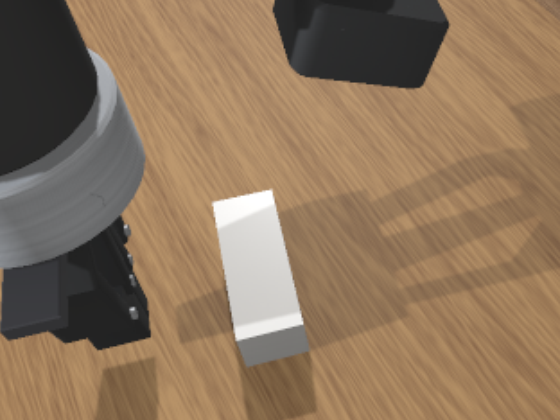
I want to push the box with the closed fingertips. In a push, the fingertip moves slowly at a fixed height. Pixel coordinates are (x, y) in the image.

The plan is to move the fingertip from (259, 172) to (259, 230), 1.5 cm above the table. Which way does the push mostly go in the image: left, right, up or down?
down

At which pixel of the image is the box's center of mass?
(259, 274)

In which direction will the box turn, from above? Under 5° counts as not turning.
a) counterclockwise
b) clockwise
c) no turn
c
